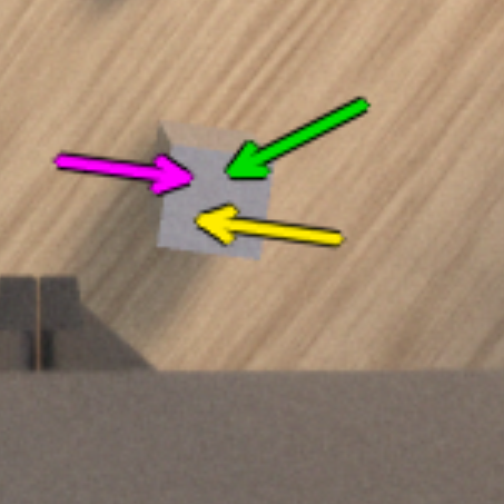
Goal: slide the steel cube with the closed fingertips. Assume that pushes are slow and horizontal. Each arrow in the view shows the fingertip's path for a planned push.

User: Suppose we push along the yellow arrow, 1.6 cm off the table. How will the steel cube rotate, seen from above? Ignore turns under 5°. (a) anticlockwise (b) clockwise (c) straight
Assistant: b
